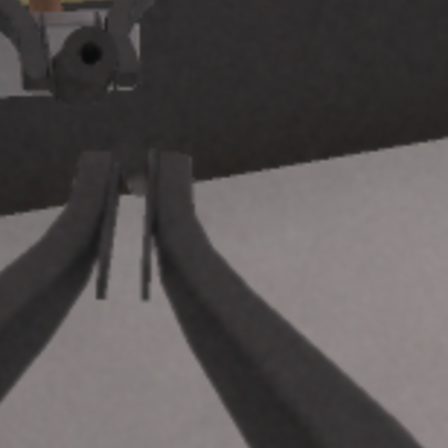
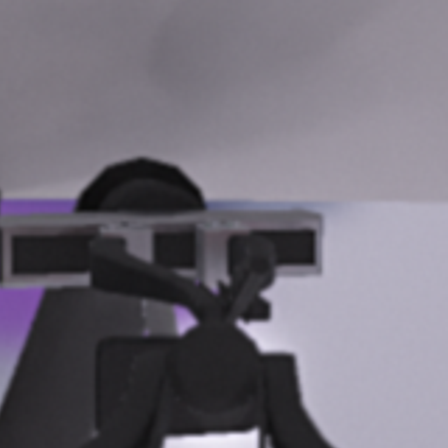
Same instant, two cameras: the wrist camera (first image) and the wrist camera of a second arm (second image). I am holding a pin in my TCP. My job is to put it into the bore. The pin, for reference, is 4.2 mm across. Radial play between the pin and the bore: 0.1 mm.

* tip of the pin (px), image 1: [140, 185]
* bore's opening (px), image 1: [90, 53]
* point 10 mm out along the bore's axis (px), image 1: [96, 40]
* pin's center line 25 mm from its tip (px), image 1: [135, 172]
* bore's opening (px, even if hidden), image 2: [218, 397]
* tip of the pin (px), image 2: [259, 265]
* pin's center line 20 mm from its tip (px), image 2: [239, 300]
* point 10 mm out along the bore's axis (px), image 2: [220, 408]
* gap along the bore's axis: 1.2 mm
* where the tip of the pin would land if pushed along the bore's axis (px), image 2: [259, 262]
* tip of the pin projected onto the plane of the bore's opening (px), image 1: [139, 186]

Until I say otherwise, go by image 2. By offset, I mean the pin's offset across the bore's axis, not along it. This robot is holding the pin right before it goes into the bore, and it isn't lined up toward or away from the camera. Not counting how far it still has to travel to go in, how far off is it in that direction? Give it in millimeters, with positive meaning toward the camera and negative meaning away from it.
-25.9 mm

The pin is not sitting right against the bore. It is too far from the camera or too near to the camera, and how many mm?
Too far from the camera, by 25.9 mm.

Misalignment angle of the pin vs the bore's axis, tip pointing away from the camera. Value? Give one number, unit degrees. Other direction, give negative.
1.3

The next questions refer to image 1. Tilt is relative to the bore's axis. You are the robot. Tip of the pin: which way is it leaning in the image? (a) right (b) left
a

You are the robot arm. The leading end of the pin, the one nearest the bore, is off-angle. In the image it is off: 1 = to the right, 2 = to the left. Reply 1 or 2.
1
